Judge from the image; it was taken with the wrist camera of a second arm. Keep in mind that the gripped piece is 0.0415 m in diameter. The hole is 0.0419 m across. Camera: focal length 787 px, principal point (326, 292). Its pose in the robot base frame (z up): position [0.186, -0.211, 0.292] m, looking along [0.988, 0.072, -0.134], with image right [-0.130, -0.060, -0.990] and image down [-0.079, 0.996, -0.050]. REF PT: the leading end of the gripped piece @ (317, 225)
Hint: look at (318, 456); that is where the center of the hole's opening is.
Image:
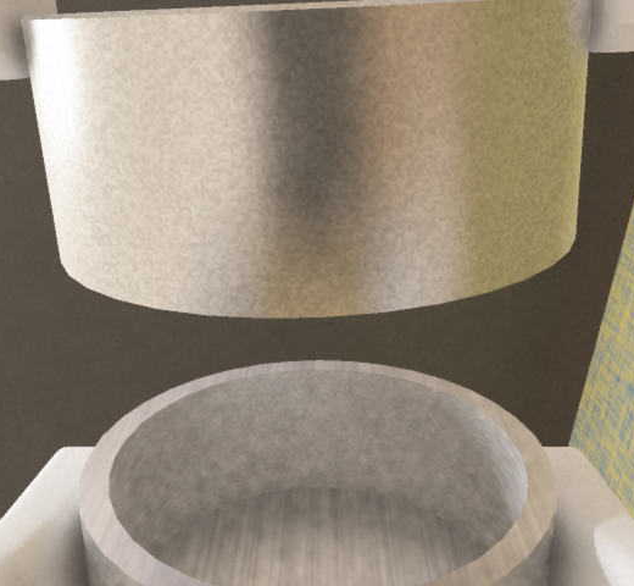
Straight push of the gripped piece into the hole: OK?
No. Swing the gripped piece's rear end 2 deg to the right, pivoting on its leading end. Shift the gripped piece 6 mm further from the camera. Then push it straight in.

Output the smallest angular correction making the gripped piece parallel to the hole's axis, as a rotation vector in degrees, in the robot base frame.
[2, -1, 0]

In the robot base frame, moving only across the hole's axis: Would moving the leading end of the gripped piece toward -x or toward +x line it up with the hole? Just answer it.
+x

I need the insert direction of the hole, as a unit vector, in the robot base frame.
[0.26, 0.96, -0.09]

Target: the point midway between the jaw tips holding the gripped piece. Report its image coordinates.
(309, 61)

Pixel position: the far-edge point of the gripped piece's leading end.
(317, 174)

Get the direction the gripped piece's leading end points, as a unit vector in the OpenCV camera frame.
[0.04, 0.94, 0.35]

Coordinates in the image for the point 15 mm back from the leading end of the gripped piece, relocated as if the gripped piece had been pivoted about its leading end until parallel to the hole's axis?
(317, 37)

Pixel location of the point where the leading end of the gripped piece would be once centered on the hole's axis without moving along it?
(317, 207)
